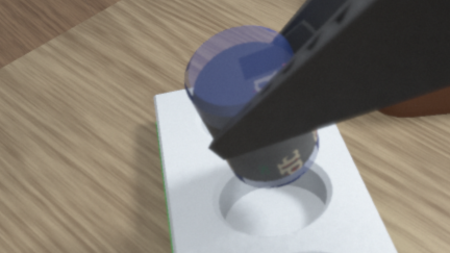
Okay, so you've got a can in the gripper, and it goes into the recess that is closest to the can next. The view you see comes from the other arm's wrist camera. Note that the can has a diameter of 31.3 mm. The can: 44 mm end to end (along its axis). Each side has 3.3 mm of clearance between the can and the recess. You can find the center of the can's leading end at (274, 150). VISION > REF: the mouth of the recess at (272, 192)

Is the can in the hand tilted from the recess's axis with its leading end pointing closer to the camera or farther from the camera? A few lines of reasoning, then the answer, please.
If it were straight, the can would be seen about 51° from end-on
It's seen about 35° from end-on
Its tail end leans 51 - 35 = 16° closer to the camera, so its leading end points farther from the camera
Final answer: Farther
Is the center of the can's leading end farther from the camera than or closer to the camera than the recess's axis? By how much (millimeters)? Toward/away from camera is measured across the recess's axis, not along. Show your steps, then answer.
Leading end at (274, 150), recess at (272, 192)
Gap along the axis ≈ 15.0 mm
Pushed straight in, it lands at (278, 183)
Its miss has a component of 7.8 px farther from the camera
Scale that way ≈ 1.93 px/mm
Offset = 7.8 / 1.93 = 4.0 mm
Final answer: 4.0 mm farther
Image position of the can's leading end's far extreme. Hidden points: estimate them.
(267, 118)
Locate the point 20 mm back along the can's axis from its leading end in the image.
(258, 115)
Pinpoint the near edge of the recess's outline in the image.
(277, 231)
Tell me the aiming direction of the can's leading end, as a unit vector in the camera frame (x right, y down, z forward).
[0.21, 0.44, 0.88]
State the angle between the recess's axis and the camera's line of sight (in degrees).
47
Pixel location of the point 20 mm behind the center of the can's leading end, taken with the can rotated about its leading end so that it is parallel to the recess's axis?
(267, 100)
